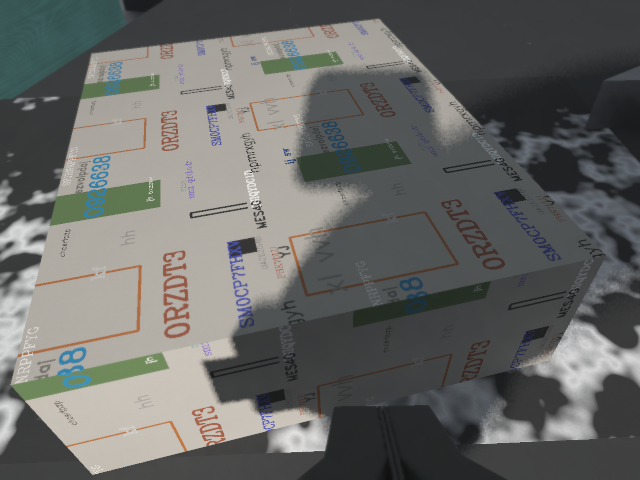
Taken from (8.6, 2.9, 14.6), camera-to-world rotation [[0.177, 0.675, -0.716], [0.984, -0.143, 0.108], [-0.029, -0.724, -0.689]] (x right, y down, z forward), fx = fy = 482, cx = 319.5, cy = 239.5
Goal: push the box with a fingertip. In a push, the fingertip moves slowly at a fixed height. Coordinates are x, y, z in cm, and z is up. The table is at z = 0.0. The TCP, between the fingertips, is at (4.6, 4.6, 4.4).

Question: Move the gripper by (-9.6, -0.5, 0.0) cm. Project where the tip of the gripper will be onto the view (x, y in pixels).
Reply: (294, 182)

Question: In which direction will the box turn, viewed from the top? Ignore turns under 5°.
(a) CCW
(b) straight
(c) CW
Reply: b
